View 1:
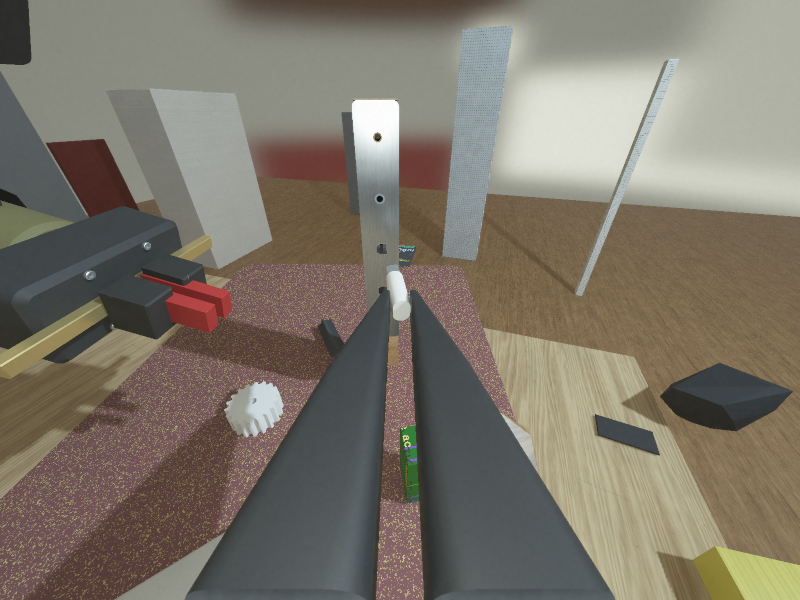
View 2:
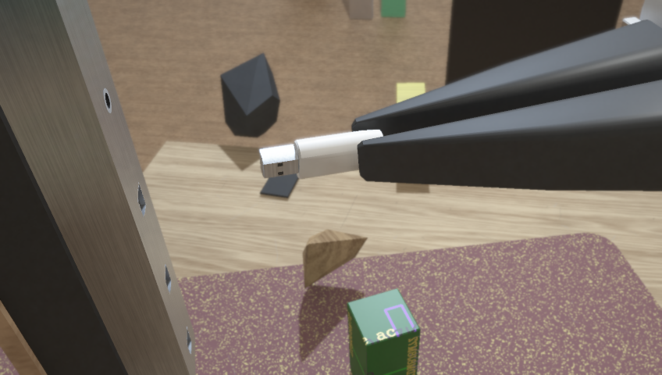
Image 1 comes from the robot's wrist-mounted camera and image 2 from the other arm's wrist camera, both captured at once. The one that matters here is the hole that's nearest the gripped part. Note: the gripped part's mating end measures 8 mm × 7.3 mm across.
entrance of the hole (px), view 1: (381, 249)
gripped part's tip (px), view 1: (391, 270)
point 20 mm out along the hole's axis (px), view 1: (381, 260)
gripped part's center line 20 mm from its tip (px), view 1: (396, 287)
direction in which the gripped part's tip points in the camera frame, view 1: [-0.14, -0.59, 0.79]
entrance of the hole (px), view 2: (141, 201)
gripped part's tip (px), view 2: (261, 165)
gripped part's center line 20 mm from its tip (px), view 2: (319, 156)
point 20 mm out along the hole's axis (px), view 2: (204, 191)
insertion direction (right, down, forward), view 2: [-0.98, 0.16, -0.12]
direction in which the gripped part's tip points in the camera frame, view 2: [-0.96, 0.16, -0.22]
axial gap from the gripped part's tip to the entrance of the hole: 0.0395 m
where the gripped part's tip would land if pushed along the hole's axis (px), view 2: (140, 184)
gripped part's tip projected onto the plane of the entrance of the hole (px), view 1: (389, 245)
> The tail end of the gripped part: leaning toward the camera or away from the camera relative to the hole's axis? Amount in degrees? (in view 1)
3° away
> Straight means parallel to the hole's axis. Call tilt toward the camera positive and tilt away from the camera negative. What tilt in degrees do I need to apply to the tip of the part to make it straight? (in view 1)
-3°
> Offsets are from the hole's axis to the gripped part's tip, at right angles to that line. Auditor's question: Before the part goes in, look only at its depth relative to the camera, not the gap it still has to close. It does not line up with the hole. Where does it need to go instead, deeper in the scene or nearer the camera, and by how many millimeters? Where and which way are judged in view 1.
Deeper in the scene, 2.3 mm
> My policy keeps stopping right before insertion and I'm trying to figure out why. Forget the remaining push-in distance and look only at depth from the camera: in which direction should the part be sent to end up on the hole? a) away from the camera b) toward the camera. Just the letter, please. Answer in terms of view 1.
a
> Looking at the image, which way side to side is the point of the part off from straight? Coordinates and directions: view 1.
Left
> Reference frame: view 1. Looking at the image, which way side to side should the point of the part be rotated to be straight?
Right
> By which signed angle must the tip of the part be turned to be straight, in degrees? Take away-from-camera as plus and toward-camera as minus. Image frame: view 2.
+6°
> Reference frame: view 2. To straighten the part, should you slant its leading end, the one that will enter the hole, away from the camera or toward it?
away
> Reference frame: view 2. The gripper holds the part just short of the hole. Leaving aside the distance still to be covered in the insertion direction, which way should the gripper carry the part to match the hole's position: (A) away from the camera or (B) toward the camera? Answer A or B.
B
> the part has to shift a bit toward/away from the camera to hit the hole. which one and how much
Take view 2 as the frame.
toward, 3.5 mm
